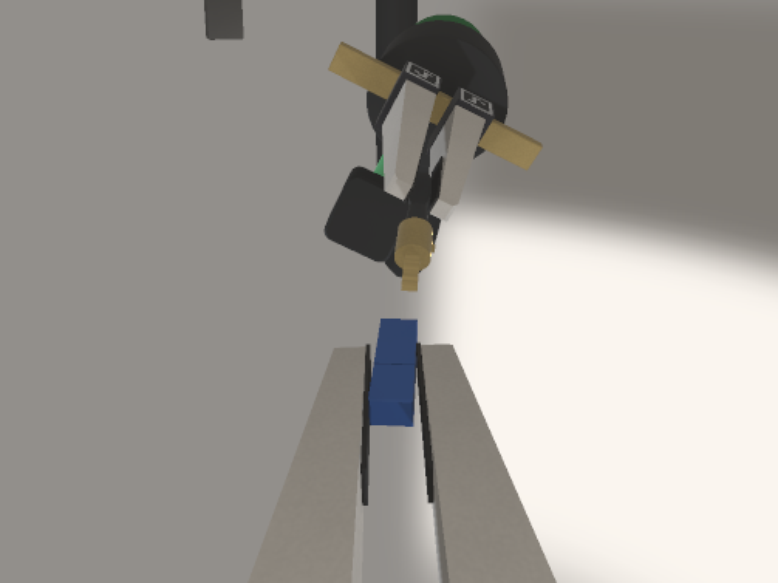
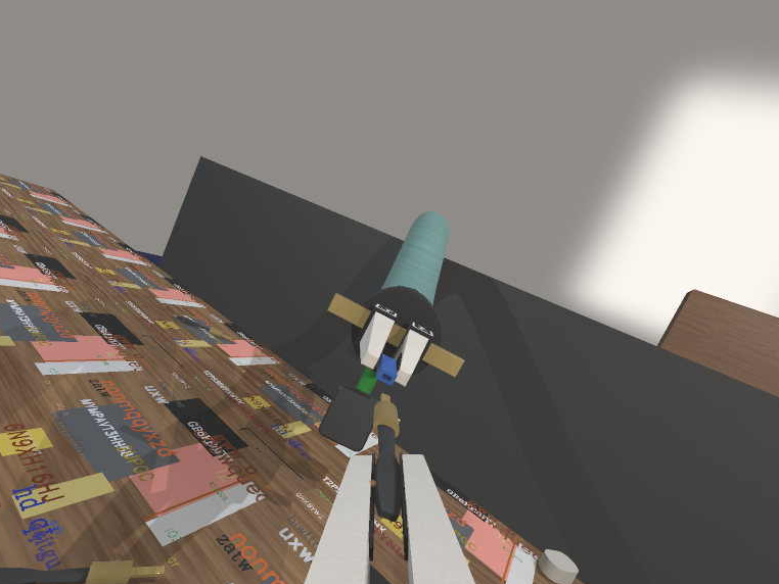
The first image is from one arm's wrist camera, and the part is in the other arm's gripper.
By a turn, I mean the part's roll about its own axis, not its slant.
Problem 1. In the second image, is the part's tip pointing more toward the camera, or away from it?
away
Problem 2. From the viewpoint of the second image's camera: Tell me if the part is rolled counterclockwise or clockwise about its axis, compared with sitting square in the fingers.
clockwise
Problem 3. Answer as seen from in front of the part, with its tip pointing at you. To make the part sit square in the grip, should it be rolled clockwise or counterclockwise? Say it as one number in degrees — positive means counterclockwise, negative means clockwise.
-24
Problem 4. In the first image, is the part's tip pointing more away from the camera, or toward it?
toward
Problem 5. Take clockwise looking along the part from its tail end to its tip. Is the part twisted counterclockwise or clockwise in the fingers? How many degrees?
clockwise, 24°
